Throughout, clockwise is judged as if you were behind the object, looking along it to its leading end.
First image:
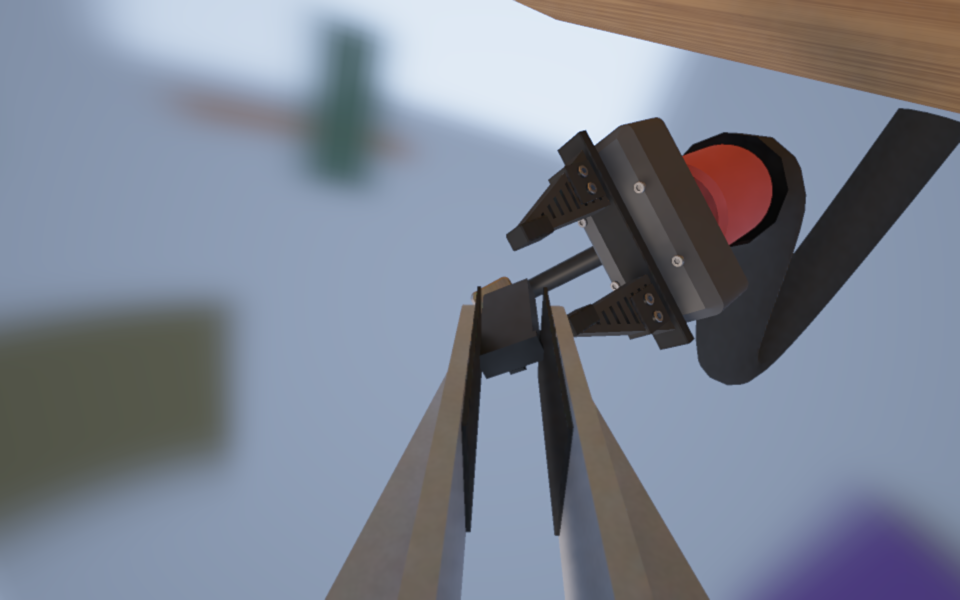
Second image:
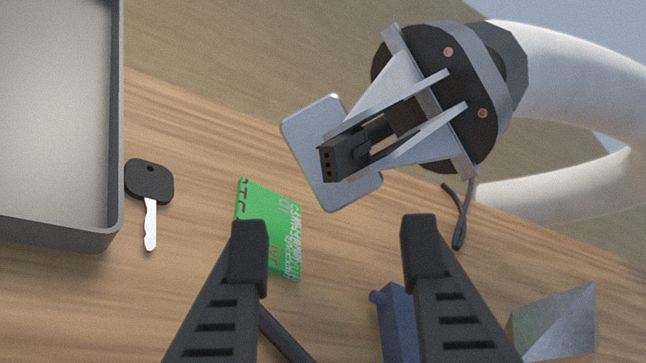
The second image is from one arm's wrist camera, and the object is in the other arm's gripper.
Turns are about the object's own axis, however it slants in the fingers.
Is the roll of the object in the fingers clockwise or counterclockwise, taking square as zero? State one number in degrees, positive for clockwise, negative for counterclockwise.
-25
